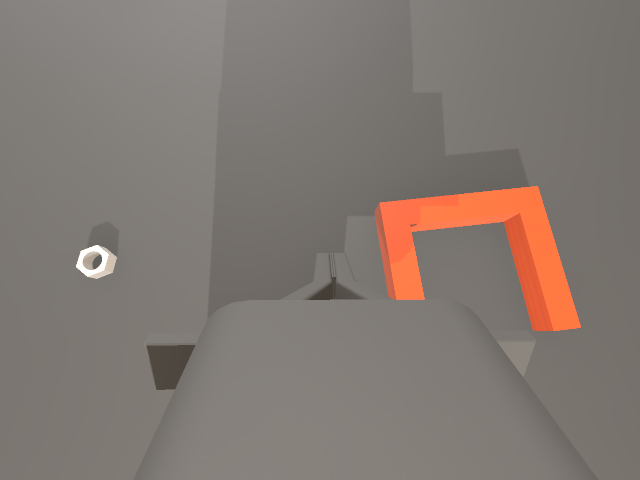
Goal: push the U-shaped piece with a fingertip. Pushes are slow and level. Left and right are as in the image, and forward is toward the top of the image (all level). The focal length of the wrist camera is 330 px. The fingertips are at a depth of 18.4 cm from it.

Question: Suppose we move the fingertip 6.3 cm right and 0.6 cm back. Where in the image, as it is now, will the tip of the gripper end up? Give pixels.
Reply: (443, 276)

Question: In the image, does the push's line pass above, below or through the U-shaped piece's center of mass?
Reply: Below it

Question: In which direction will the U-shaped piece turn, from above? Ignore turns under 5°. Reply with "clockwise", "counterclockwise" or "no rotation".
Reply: counterclockwise

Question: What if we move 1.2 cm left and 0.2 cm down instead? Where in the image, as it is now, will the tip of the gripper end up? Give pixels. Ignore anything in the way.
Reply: (309, 265)
